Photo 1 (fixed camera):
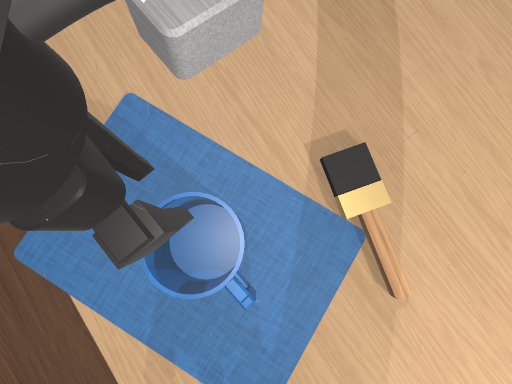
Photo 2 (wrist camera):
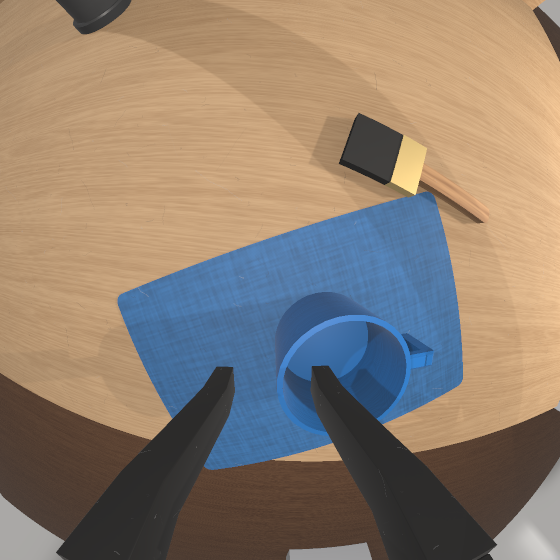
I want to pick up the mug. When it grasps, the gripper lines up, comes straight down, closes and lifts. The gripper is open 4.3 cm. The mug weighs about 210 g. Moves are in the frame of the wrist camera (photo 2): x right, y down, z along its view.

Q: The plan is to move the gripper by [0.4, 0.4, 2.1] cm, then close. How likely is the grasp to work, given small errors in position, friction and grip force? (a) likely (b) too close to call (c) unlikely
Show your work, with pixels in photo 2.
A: Open fingertips: [246, 373] and [313, 372]
Their height above the table: 6.2 cm
Way in: clear.
The fingers overlap it by 1.5 cm from their tips.
Width at the pads: 0.4 cm
Once gripped, the pads press on it head-on.
Weight: about 210 g
Center of mass: [339, 353], 4.7 cm horizontally from the middle of where it's gripped
The pads can hold that.
Answer: a

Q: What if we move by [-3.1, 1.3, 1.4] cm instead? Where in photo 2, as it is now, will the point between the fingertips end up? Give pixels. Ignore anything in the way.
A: [224, 389]

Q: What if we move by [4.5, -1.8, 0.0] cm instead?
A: [353, 347]

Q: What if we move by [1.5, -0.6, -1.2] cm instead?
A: [302, 377]

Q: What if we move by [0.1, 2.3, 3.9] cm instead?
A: [275, 389]

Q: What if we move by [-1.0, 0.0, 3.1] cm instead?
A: [259, 362]

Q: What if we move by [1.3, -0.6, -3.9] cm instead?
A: [300, 401]

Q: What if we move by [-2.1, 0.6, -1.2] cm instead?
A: [231, 398]

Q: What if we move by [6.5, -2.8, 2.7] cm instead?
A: [371, 321]
